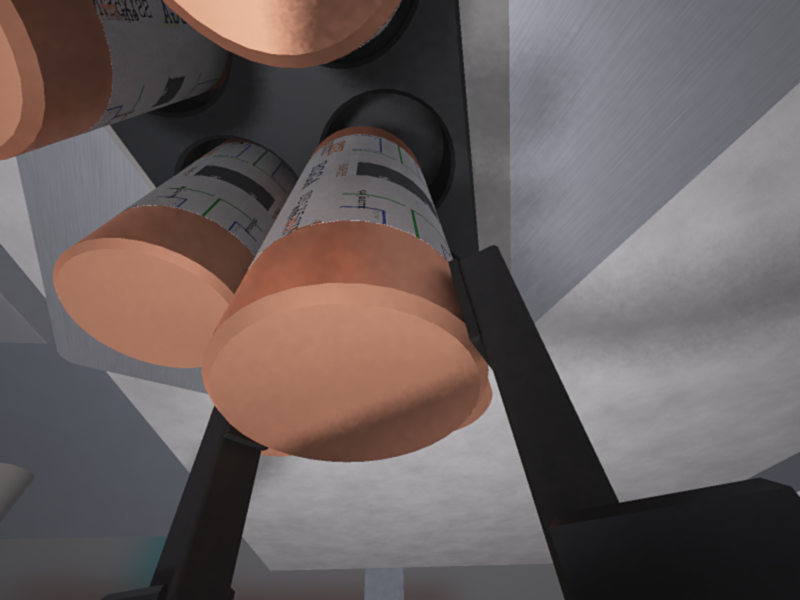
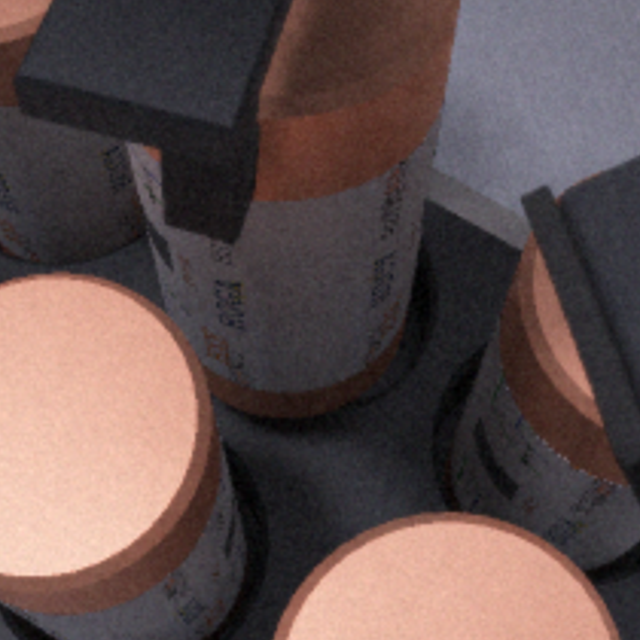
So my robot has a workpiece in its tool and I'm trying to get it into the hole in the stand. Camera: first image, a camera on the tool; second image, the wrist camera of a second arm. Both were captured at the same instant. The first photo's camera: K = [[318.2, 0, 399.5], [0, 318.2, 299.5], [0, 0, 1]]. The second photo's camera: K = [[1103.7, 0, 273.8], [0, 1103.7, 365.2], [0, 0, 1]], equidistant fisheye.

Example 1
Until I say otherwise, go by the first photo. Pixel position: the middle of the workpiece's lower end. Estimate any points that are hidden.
(365, 189)
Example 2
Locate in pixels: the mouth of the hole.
(386, 170)
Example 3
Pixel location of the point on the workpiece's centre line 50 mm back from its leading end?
(361, 245)
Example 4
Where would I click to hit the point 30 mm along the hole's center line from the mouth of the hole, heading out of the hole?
(387, 196)
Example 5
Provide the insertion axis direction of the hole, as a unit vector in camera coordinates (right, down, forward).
[-0.03, -0.64, 0.76]
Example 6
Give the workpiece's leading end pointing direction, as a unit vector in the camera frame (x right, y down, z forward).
[-0.06, -0.63, 0.77]
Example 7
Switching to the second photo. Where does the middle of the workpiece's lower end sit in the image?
(288, 313)
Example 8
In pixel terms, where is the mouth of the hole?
(304, 292)
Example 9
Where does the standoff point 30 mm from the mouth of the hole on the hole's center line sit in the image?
(303, 229)
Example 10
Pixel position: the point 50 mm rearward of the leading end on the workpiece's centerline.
(284, 189)
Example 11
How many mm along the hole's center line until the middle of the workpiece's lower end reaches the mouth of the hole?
10.2 mm
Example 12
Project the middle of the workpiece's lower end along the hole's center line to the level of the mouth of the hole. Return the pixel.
(288, 331)
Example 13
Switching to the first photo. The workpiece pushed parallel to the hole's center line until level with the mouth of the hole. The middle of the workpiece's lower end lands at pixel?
(366, 181)
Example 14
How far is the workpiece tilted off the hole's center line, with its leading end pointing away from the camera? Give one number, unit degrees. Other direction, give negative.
1
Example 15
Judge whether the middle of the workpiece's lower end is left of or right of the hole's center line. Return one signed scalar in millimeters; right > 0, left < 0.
-8.9
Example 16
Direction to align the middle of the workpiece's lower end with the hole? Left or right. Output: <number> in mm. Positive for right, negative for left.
8.9
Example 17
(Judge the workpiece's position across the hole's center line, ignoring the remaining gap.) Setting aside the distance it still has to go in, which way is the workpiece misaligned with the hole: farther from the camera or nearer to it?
Farther
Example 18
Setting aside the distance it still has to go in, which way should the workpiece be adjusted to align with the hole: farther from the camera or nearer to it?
Nearer
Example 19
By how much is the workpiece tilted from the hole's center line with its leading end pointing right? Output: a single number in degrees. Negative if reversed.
-1
